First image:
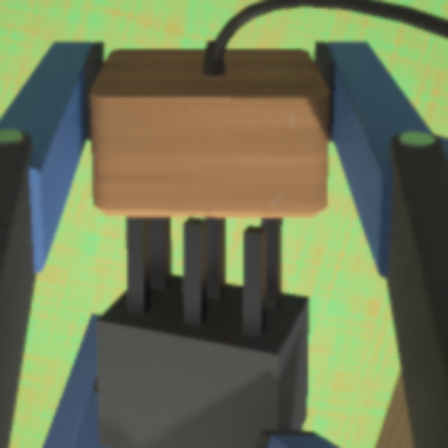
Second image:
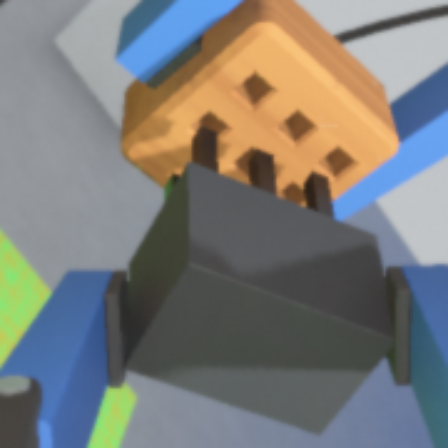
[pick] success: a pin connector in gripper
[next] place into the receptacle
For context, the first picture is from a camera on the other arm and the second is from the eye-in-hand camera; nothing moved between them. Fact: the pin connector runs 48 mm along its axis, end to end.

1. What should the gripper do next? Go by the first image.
Turn the pin connector 19° clockwise, as seen from its tail end. Move the pin connector 2 mm to the right and 6 mm nearer to the camera. Then slide it straight in.

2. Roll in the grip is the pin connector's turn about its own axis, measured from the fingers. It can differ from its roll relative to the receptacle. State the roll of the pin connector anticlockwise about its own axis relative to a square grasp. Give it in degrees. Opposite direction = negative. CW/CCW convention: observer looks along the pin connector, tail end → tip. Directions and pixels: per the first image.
-29
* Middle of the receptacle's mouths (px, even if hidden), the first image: (214, 185)
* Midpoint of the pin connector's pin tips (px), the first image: (205, 210)
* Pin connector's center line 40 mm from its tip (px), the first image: (205, 395)
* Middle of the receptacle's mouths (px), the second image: (273, 147)
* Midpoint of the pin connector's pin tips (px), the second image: (246, 181)
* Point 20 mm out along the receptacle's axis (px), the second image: (279, 207)
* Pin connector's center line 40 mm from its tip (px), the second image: (256, 321)
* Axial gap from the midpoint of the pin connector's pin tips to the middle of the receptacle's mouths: 7 mm
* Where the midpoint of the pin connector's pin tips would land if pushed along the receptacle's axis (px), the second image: (244, 159)
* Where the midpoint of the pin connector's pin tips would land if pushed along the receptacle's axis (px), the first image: (204, 174)
